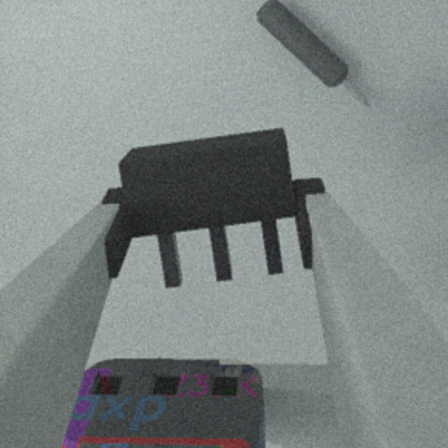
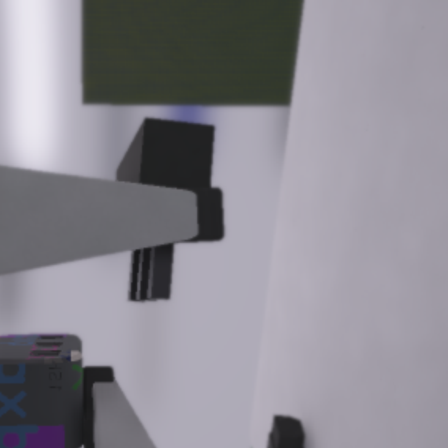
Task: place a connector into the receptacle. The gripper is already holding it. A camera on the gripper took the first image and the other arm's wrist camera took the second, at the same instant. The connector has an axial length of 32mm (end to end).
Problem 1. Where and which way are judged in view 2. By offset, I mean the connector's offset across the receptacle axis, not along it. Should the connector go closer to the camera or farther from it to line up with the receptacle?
Farther
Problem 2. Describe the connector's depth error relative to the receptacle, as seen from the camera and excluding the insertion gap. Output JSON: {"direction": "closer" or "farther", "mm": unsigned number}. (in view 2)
{"direction": "closer", "mm": 10}
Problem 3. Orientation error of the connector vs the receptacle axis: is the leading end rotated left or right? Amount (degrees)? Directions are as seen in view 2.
Left, 6°
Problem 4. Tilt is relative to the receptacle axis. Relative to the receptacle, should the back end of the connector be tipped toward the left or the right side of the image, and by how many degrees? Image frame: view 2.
Toward the left side, 6 degrees
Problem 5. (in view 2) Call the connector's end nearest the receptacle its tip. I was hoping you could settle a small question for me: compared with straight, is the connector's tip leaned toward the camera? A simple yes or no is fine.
Yes
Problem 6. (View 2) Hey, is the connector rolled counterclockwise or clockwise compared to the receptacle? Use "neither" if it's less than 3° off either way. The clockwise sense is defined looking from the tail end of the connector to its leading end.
Counterclockwise
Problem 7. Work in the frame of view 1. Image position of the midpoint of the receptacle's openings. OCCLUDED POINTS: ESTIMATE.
[166, 382]
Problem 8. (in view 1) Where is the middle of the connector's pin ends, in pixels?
[224, 277]
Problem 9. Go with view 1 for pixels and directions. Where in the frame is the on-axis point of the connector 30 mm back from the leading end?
[206, 153]
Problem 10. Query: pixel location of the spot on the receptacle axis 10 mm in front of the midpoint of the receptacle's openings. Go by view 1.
[162, 340]
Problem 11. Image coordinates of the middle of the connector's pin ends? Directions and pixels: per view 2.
[146, 300]
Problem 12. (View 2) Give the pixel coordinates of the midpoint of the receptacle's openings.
[48, 344]
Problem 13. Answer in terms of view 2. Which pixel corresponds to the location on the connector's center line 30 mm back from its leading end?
[157, 159]
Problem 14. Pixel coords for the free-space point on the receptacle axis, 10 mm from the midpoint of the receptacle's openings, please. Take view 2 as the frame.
[48, 299]
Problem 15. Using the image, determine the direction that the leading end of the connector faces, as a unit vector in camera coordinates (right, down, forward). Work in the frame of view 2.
[-0.10, 0.99, -0.12]
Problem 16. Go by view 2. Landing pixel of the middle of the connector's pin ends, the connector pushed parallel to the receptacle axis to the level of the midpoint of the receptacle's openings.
[147, 350]
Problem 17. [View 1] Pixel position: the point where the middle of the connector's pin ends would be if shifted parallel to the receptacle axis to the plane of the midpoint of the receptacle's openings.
[227, 315]
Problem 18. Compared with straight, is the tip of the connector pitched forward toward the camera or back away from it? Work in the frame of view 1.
The tip is pitched forward toward the camera.
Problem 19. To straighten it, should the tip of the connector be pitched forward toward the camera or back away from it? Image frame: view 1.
The tip should be pitched back away from the camera.
